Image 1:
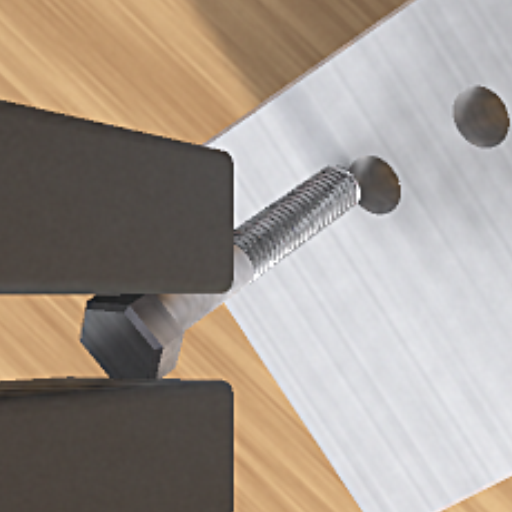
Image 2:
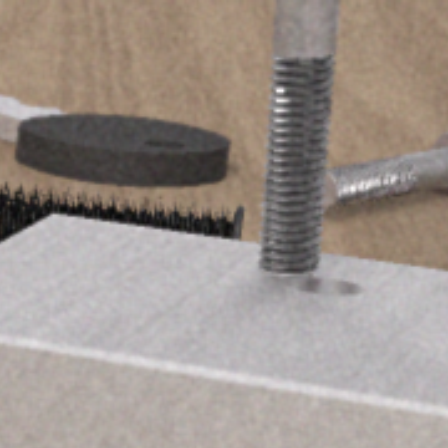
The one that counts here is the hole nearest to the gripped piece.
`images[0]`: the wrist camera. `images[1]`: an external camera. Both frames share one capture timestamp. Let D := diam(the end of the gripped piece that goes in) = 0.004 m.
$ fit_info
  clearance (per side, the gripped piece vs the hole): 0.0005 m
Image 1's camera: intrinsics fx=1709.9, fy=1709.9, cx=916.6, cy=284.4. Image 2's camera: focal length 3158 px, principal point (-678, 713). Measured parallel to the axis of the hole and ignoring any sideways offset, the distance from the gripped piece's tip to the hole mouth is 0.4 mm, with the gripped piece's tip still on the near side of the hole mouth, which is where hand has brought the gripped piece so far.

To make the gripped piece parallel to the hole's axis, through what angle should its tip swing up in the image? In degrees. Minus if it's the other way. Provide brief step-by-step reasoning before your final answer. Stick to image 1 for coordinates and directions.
Tip at (340, 186)
20 mm back along its center line: (182, 299)
If it were straight, that would be at (171, 266)
The difference has a component of 34.5 px down in the image
At about 14.12 px/mm, that's 34.5 / 14.12 = 2.4 mm
Its tail end leans asin(2.4 / 20) = 7° that way, so its tip points up in the image
So: -7
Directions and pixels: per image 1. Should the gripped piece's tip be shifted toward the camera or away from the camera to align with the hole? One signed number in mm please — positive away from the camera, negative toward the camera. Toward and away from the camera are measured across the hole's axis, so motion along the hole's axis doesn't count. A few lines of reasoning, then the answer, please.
Image 1: tip at (340, 186), hole at (374, 185)
Image 2: tip at (288, 270), hole at (324, 286)
Let g be the gap along the axis, d the offset away from image 1's camera, and s the offset downward in image 1
s ≈ -1.1 mm
In image 1 it looks 2.4 mm out along the axis: 0.64 g + 0.77 d = 2.4
In image 2 it looks 0.8 mm out along the axis: 0.98 g + 0.06 d - 0.2 s = 0.8
Solving: g = 0.4 mm, d = 2.8 mm
So: -2.8
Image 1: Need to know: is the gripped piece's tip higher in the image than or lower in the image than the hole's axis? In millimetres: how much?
Higher, 1.1 mm
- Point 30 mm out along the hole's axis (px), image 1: (107, 314)
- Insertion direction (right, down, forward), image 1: [0.31, -0.34, 0.89]
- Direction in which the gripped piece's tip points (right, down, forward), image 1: [0.29, -0.46, 0.84]
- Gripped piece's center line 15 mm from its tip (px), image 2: (304, 40)
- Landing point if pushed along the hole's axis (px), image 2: (287, 275)
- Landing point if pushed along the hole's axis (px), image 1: (343, 184)
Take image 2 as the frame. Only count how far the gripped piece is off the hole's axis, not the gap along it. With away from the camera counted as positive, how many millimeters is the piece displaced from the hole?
1.9 mm
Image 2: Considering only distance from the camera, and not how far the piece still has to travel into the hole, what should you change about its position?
Move it closer to the camera
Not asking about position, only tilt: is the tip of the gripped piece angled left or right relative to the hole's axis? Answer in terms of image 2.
Right
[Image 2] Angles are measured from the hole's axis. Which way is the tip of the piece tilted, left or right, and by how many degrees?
Right, 4 degrees
